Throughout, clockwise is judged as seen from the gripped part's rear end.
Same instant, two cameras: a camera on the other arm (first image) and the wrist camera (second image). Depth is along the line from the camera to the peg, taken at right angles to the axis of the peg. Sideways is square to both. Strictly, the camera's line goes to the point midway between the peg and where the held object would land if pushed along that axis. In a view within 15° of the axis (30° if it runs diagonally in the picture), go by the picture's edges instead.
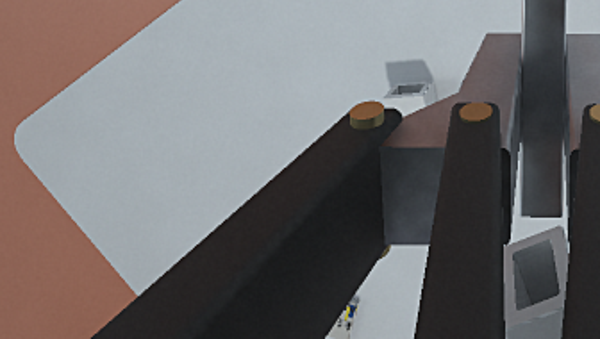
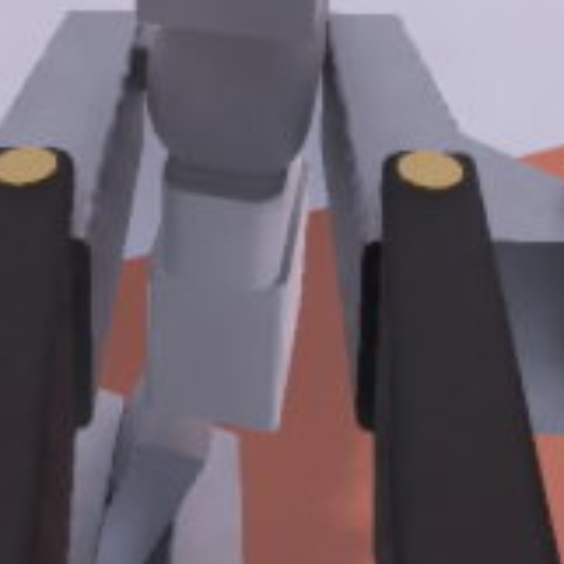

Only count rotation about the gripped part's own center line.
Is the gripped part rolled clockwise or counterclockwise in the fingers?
Clockwise
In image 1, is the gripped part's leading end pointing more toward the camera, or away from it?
Toward
